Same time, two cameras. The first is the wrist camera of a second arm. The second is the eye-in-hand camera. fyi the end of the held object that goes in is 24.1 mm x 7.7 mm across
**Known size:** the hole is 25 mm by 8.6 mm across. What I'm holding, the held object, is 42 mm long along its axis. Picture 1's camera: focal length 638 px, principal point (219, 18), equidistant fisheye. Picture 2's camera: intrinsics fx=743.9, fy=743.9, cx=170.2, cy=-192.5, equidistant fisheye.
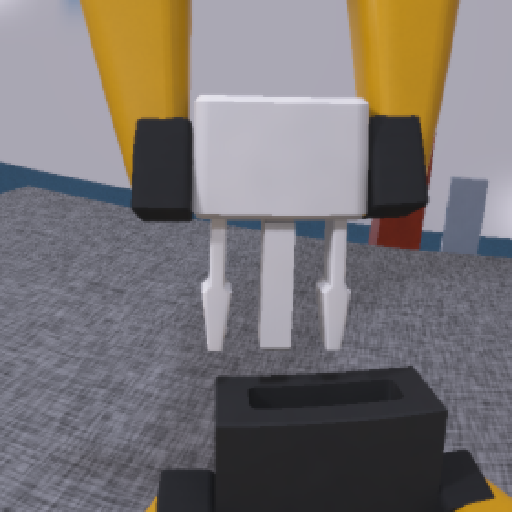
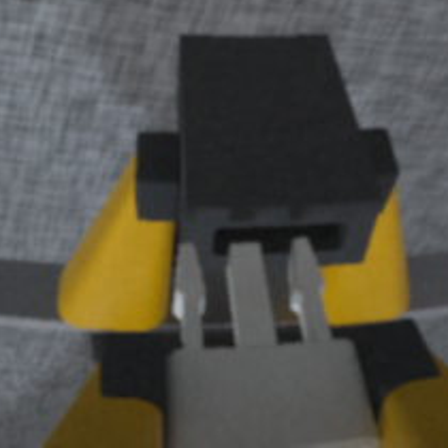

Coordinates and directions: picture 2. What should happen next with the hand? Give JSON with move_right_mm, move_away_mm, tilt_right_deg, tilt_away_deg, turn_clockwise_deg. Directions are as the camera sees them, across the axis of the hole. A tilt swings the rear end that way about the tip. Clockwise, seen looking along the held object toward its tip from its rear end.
{"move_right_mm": 7.0, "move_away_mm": 6.8, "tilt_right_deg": -2, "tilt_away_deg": 1, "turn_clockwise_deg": 0}
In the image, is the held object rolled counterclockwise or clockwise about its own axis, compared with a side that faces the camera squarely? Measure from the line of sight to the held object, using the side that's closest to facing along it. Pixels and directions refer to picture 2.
Clockwise
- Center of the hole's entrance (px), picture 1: (325, 394)
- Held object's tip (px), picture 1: (273, 343)
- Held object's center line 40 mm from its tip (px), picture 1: (280, 108)
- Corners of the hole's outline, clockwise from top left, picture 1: (247, 387), (392, 378), (406, 398), (249, 409)
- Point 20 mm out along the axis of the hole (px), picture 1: (329, 281)
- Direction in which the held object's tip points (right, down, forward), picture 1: [-0.03, 0.99, -0.16]
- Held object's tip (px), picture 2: (242, 255)
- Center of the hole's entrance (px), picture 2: (280, 240)
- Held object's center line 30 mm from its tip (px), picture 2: (264, 402)
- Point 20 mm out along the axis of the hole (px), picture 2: (294, 326)
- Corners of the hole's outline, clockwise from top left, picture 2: (214, 227), (350, 221), (342, 250), (211, 255)
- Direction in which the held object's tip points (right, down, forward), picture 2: [-0.04, -0.28, 0.96]
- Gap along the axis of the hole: 7.8 mm
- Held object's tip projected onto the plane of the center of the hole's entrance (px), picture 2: (238, 223)
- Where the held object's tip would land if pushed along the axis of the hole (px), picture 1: (272, 384)
